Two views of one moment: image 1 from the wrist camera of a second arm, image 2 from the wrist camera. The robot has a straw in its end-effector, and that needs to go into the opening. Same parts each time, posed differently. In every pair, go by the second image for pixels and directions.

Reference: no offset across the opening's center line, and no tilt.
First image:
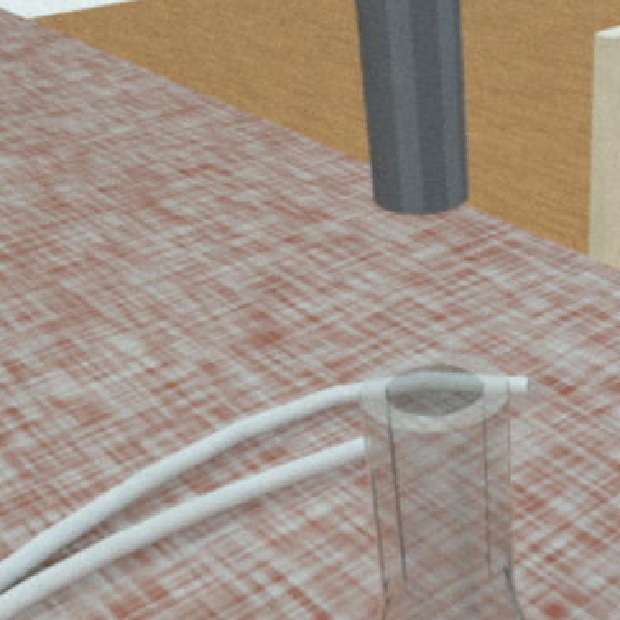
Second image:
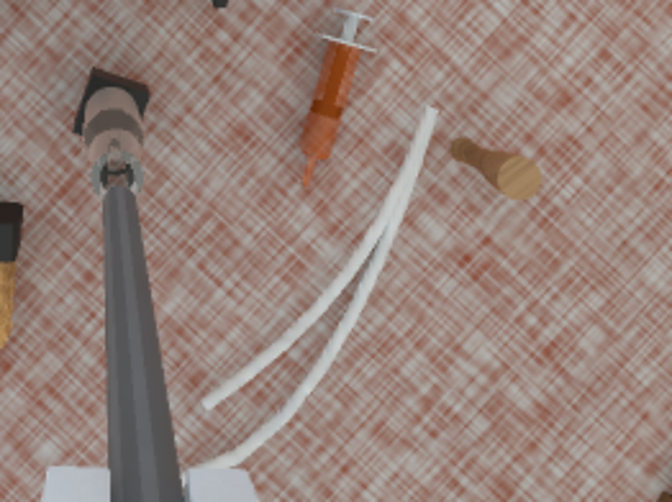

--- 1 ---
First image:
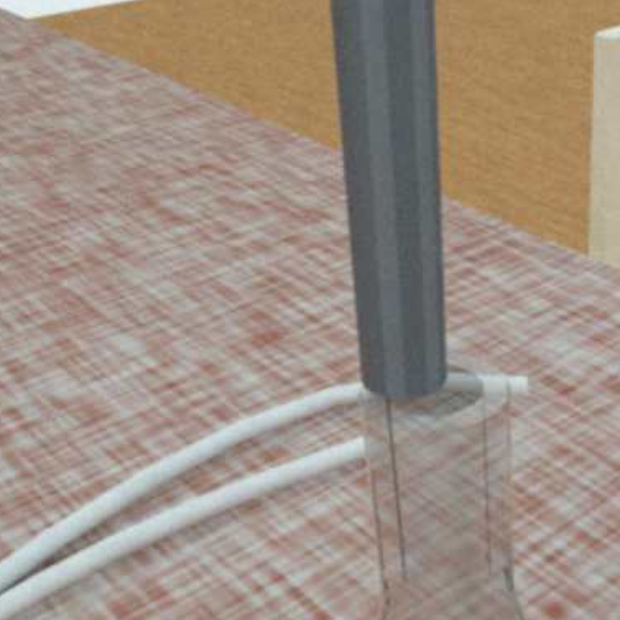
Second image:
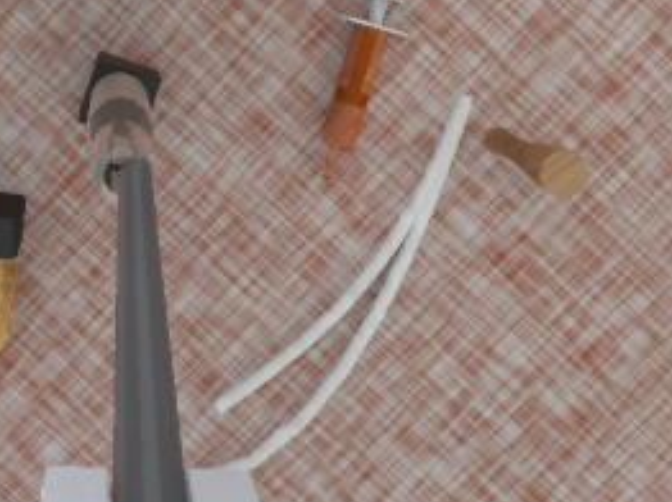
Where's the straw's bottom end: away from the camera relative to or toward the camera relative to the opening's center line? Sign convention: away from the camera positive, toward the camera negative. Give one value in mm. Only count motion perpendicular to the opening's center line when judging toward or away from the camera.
0
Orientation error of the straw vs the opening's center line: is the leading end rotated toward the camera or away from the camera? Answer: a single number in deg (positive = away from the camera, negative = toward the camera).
-2
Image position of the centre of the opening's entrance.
[123, 176]
